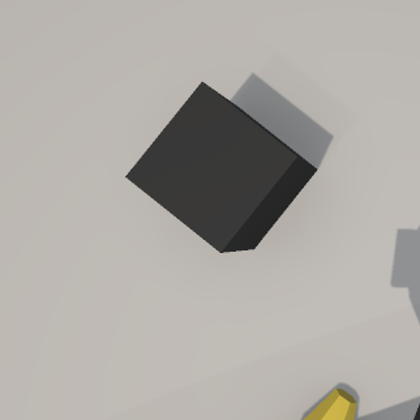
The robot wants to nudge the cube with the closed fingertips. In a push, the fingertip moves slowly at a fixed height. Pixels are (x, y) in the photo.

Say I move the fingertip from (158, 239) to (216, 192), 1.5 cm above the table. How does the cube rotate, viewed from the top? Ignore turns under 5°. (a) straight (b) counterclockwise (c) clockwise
a
